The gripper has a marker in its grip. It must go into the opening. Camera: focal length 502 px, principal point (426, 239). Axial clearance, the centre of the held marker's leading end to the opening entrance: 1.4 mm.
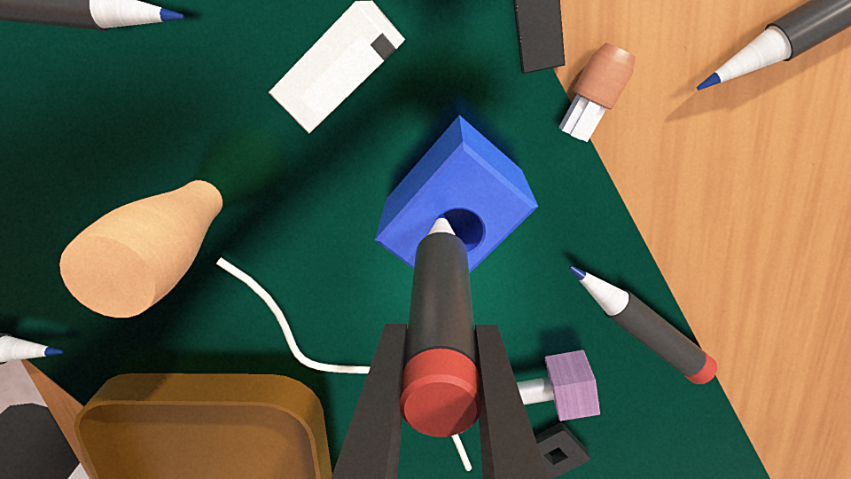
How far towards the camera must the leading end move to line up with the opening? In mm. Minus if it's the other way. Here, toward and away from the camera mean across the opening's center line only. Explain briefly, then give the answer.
Leading end at (441, 215), opening at (458, 232)
Gap along the axis ≈ 1.4 mm
Pushed straight in, it lands at (441, 214)
Its miss has a component of 19.0 px closer to the camera
Scale that way ≈ 2.48 px/mm
Offset = 19.0 / 2.48 = 7.7 mm
So: -7.7
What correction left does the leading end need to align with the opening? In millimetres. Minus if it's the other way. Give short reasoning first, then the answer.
Leading end at (441, 215), opening at (458, 232)
Gap along the axis ≈ 1.4 mm
Pushed straight in, it lands at (441, 214)
Its miss has a component of 16.3 px left
Scale that way ≈ 2.72 px/mm
Offset = 16.3 / 2.72 = 6.0 mm
So: -6.0
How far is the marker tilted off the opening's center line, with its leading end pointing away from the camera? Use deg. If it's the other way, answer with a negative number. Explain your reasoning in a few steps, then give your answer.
If it were straight, the marker would be seen about 23° from end-on
It's seen about 23° from end-on
Its rear end leans 23 - 23 = 0°
So: 0
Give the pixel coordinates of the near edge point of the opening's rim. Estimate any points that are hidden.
(458, 209)
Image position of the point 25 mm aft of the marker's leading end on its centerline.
(441, 246)
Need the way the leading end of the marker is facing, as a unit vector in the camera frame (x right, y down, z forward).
[0.03, -0.43, 0.90]
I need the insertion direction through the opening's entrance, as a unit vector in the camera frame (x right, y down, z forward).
[0.03, -0.43, 0.90]
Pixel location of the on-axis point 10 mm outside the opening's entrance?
(459, 244)
